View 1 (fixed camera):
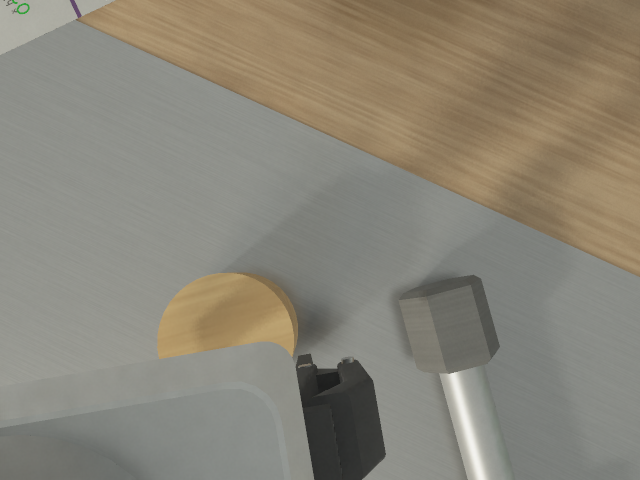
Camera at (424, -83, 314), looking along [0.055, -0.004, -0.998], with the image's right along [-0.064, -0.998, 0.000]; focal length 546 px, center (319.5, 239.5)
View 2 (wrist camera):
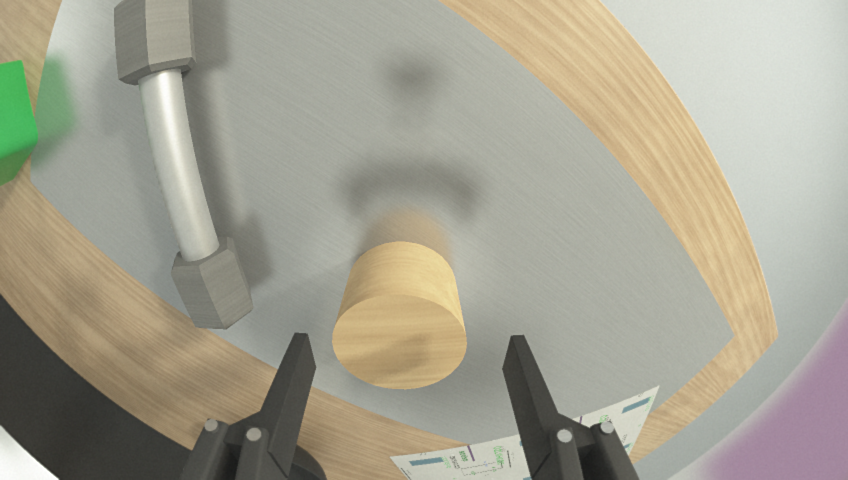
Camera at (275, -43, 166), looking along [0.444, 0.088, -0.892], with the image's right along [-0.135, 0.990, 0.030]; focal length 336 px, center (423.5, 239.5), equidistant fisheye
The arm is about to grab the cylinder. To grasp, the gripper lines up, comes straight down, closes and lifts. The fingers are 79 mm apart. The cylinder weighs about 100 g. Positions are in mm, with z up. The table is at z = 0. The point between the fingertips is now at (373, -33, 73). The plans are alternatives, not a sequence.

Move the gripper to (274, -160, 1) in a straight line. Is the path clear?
No

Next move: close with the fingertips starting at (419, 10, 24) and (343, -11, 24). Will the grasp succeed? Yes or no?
No

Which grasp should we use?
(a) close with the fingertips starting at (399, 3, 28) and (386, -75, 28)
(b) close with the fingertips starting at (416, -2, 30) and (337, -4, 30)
(a)
